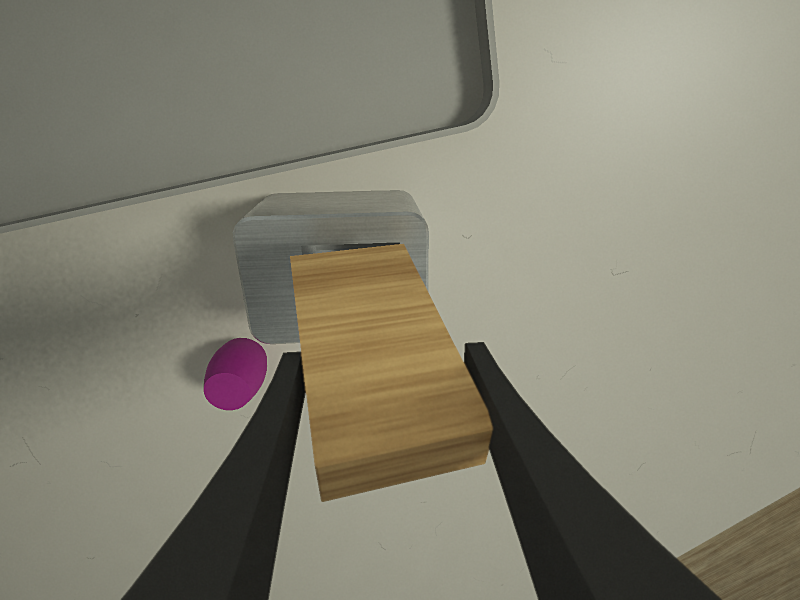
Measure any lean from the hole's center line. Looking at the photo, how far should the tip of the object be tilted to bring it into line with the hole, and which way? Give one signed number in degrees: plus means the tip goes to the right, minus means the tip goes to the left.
12°
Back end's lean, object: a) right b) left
a
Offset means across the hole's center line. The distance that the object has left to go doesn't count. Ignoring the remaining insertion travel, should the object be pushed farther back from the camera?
Yes.
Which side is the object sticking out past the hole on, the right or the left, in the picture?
left
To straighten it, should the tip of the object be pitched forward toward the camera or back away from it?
The tip should be pitched back away from the camera.
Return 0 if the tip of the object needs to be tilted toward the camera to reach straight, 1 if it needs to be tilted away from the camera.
1
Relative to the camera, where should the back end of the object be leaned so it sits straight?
Toward the camera
